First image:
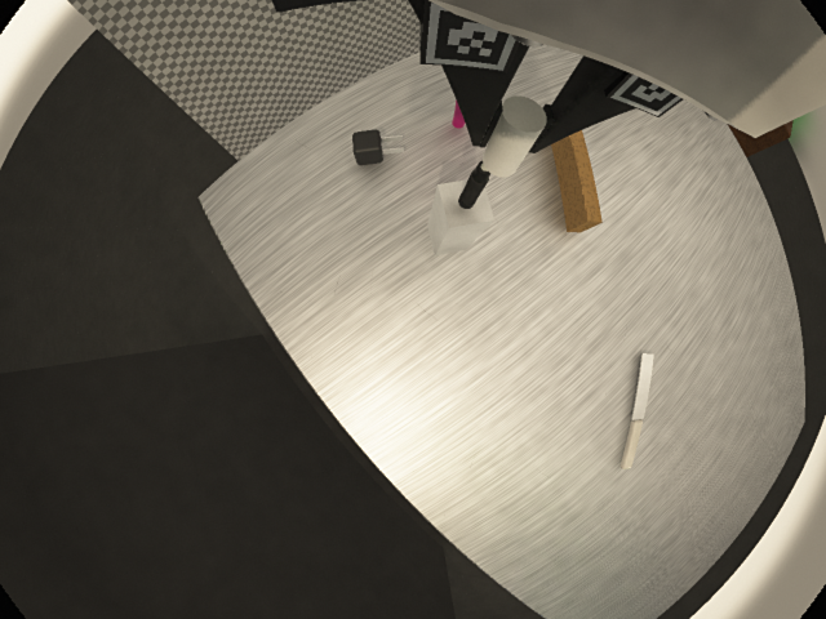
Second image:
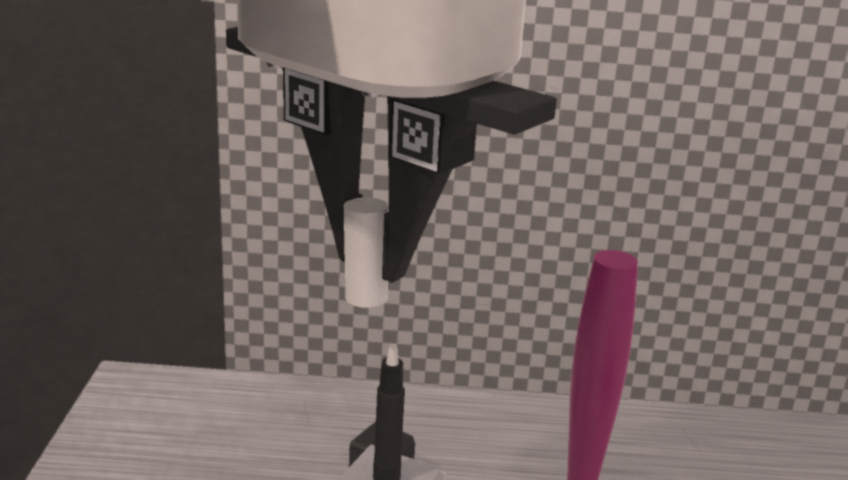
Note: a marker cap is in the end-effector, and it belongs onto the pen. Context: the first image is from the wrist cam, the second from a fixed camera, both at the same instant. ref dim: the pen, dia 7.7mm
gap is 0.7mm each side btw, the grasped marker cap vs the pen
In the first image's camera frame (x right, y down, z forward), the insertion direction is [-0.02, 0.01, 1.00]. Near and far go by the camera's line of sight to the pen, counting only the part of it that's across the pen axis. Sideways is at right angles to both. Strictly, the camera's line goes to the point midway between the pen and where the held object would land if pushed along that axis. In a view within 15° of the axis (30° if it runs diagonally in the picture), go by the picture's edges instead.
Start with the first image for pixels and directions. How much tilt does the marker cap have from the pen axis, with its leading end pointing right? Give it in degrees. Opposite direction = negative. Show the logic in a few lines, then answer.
Leading end at (500, 161)
20 mm back along its center line: (515, 131)
If it were straight, that would be at (519, 131)
The difference has a component of 3.2 px left
At about 3.48 px/mm, that's 3.2 / 3.48 = 0.9 mm
Its top leans asin(0.9 / 20) = 3° that way, so its leading end points right
So: 3

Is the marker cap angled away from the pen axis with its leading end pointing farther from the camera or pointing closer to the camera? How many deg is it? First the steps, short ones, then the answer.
Leading end at (500, 161)
20 mm back along its center line: (515, 131)
If it were straight, that would be at (519, 131)
The difference has a component of 1.5 px closer to the camera
At about 2.49 px/mm, that's 1.5 / 2.49 = 0.6 mm
Its top leans asin(0.6 / 20) = 2° that way, so its leading end points farther from the camera
So: farther, 2°

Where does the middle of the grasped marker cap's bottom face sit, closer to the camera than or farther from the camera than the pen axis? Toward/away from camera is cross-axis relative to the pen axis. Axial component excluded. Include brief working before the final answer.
The first image: leading end at (500, 161), pen at (488, 160)
The second image: leading end at (366, 298), pen at (393, 345)
Let g be the gap along the axis, d the offset away from the first image's camera, and s the offset to the right in the first image
s ≈ 3.9 mm
In the first image it looks 1.7 mm out along the axis: 0.53 g + 0.85 d - 0.02 s = 1.7
In the second image it looks 13.5 mm out along the axis: 0.86 g + 0.18 d - 0.48 s = 13.5
Solving: g = 20.1 mm, d = -10.4 mm
So: closer
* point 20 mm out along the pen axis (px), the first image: (502, 136)
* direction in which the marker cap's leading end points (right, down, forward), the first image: [0.03, 0.01, 1.00]
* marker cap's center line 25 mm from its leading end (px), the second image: (366, 219)
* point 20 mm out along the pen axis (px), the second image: (396, 288)
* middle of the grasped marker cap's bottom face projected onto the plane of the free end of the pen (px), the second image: (364, 356)
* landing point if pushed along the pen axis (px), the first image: (486, 183)

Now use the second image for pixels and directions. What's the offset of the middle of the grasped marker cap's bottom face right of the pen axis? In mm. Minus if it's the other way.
-8.6

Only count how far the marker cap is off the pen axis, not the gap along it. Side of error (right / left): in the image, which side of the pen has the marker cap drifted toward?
Left

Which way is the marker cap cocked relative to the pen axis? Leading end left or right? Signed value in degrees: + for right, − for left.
2

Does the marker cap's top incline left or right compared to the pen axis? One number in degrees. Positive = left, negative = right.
2
